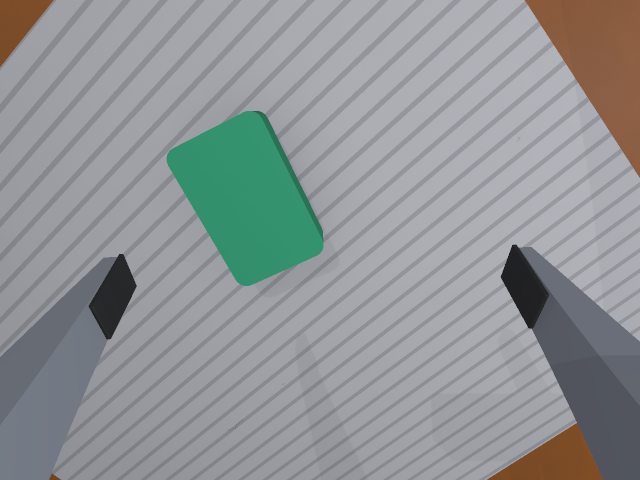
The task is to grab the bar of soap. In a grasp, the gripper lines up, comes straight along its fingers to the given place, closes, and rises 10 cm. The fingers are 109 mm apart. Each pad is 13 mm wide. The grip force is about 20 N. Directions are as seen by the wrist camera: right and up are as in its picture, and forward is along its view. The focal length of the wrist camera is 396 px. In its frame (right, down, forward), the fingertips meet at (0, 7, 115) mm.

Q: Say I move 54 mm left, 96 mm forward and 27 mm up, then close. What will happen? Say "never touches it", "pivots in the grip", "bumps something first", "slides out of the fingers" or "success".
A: success

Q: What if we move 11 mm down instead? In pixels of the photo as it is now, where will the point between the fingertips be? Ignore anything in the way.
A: (319, 303)

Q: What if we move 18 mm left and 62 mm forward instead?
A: (279, 256)
